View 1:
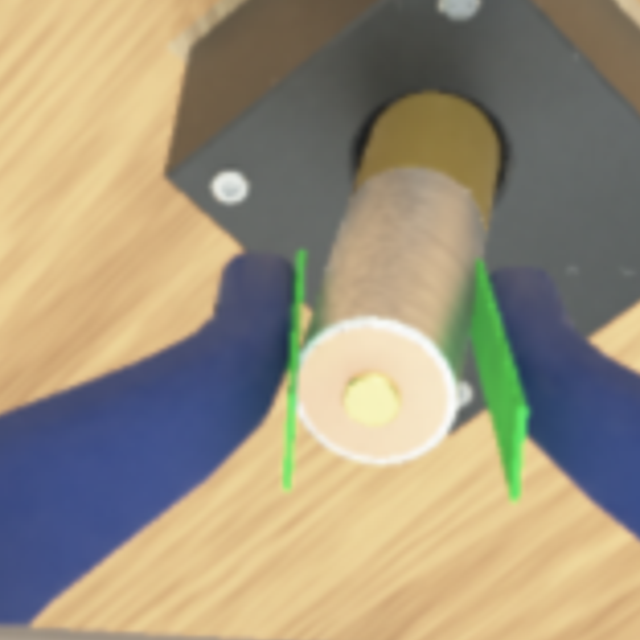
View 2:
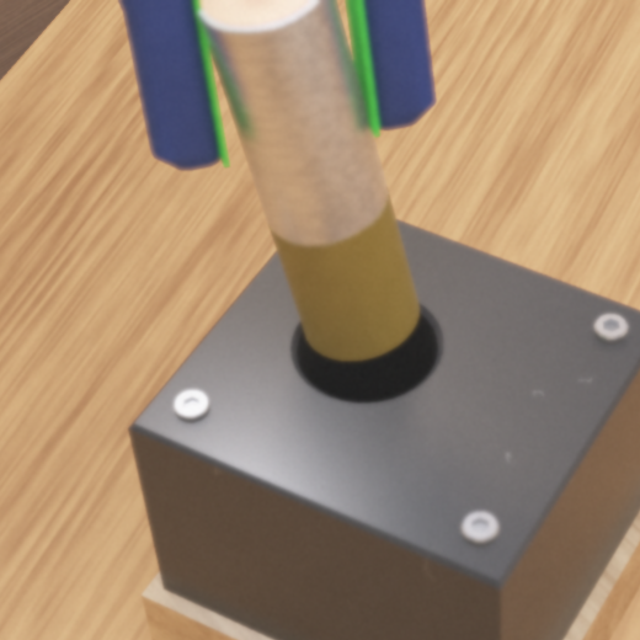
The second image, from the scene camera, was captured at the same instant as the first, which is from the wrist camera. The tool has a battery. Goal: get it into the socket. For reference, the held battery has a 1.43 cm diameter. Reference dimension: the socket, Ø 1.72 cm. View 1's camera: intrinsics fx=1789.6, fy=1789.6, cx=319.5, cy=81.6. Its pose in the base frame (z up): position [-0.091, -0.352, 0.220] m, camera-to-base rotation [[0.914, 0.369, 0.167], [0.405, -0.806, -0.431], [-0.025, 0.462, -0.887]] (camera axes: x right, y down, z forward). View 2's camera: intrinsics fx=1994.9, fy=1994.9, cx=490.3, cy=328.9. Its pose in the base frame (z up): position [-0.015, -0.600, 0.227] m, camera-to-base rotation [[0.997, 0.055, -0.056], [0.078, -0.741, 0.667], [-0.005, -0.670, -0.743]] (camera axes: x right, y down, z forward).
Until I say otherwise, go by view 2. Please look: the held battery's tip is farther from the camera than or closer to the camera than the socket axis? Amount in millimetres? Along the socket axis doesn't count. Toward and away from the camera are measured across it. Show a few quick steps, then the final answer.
View 2: leading end at (362, 319), socket at (367, 345)
View 1: leading end at (434, 151), socket at (430, 163)
Let g be the gap along the axis, d the offset away from view 2's camera, and s the offset to the right in view 2
s ≈ -0.4 mm
In view 2 it looks 3.1 mm out along the axis: 0.67 g + 0.75 d = 3.1
In view 1 it looks -1.3 mm out along the axis: 0.5 g - 0.82 d + 0.27 s = -1.3
Solving: g = 1.8 mm, d = 2.5 mm
=> Farther, 2.5 mm

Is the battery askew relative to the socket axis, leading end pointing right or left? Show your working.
Leading end at (362, 319)
30 mm back along its center line: (305, 132)
If it were straight, that would be at (348, 136)
The difference has a component of 42.1 px left
At about 9.07 px/mm, that's 42.1 / 9.07 = 4.6 mm
Its back end leans asin(4.6 / 30) = 9° that way, so its leading end points right
=> Right

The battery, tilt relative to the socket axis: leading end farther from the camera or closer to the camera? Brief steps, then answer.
If it were straight, the battery would be seen about 42° from end-on
It's seen about 46° from end-on
Its back end leans 46 - 42 = 4° farther from the camera, so its leading end points closer to the camera
=> Closer
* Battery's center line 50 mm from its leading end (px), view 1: (373, 394)
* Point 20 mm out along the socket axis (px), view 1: (436, 262)
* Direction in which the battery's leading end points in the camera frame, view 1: [0.16, -0.38, 0.91]
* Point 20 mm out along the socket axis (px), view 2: (358, 228)
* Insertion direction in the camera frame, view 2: [0.00, 0.67, 0.74]
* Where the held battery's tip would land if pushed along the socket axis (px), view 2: (363, 329)
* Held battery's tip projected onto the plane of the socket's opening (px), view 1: (433, 143)
